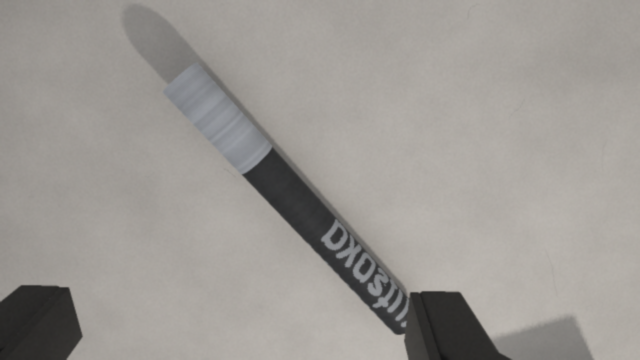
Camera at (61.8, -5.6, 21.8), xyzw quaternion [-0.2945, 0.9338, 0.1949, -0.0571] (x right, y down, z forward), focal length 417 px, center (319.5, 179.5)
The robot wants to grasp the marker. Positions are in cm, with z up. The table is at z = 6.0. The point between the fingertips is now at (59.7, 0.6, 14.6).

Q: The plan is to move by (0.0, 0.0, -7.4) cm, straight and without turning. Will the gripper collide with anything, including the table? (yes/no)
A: no

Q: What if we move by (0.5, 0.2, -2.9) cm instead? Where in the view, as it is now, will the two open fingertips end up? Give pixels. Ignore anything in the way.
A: (111, 237) and (368, 241)

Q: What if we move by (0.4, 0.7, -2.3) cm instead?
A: (101, 263) and (364, 267)
